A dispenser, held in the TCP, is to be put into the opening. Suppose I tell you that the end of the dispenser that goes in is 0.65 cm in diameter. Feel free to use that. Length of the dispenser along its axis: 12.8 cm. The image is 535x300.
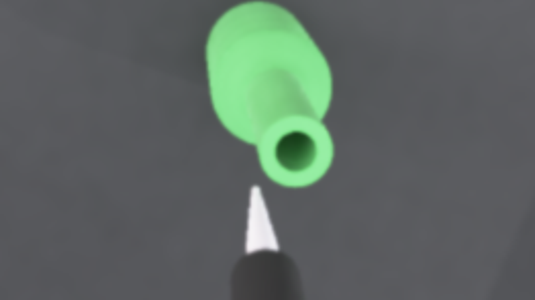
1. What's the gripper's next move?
Shift the dispenser 9.8 mm right and 5.1 mm closer to the camera. Then slide it straight in.
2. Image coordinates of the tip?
(255, 190)
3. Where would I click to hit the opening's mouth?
(295, 151)
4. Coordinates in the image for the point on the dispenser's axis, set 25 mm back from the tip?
(259, 230)
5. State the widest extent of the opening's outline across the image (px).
43
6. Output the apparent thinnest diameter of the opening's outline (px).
41
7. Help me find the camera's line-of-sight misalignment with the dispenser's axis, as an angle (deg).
16.4
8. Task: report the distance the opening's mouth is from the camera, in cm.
21.4 cm
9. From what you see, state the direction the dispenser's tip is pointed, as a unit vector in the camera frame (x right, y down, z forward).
[0.00, -0.24, 0.97]
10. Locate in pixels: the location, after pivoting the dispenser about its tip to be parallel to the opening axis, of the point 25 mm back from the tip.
(264, 231)
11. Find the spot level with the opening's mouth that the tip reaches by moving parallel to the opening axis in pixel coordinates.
(255, 189)
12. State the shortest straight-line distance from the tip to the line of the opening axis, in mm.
11.0
